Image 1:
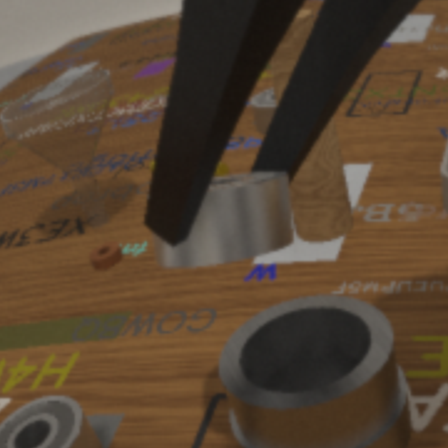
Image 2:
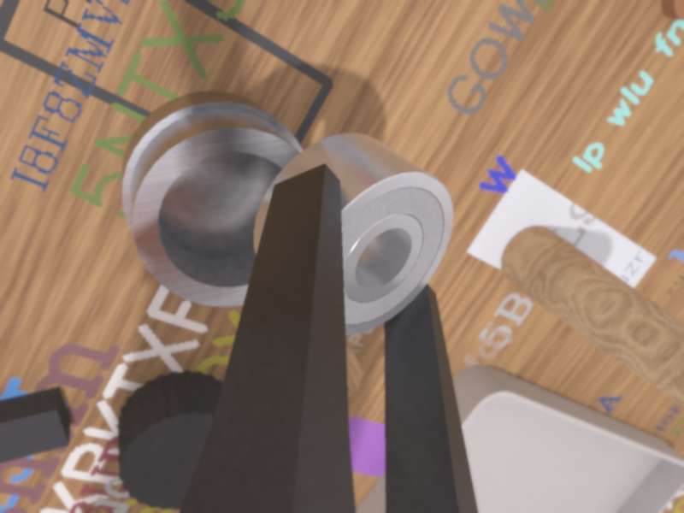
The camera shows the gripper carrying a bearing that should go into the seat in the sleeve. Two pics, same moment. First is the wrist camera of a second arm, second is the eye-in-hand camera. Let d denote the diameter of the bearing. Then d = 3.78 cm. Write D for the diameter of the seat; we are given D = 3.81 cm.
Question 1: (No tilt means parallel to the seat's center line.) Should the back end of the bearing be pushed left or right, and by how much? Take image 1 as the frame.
Left, 7°
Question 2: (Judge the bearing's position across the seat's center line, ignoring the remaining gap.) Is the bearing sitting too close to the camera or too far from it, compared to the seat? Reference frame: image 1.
Too far
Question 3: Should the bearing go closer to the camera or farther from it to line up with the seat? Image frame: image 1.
Closer
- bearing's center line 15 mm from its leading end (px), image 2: x=372, y=249
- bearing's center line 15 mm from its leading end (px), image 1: x=218, y=196
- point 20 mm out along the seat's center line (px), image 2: x=249, y=255
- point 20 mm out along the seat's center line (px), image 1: x=290, y=289
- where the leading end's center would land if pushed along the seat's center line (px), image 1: x=249, y=332
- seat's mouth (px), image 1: x=304, y=346
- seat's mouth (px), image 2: x=234, y=223
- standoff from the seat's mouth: 29.3 mm
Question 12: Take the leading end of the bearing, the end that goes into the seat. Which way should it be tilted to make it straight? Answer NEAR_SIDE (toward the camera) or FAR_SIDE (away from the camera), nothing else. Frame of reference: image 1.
FAR_SIDE
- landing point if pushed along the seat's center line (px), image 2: x=294, y=173
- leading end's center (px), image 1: x=225, y=249
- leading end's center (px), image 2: x=330, y=214
